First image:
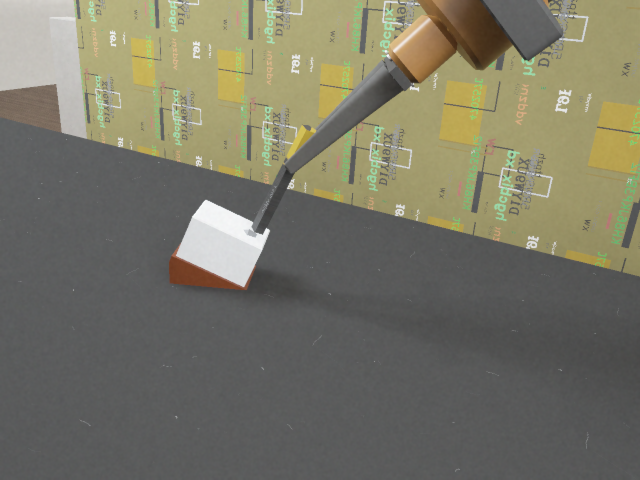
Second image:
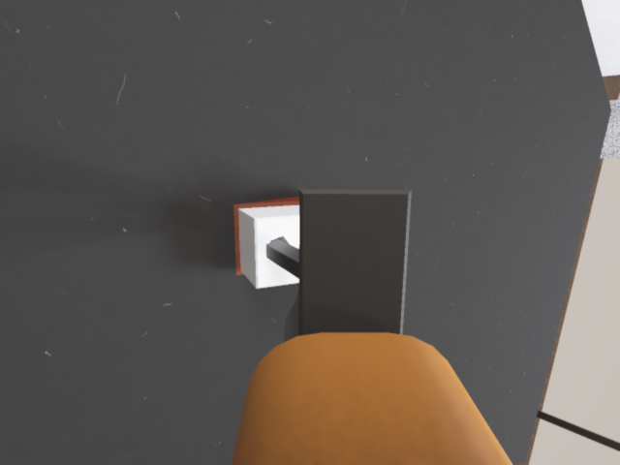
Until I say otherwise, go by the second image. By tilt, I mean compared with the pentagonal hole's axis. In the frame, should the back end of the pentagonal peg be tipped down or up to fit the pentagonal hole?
down
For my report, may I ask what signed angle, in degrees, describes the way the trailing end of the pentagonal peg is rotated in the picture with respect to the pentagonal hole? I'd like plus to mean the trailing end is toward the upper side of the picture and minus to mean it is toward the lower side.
+4°
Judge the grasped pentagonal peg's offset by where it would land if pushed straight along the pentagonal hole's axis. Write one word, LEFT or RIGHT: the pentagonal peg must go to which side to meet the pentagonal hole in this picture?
RIGHT
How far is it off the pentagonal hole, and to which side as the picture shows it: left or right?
4.2 mm to the left
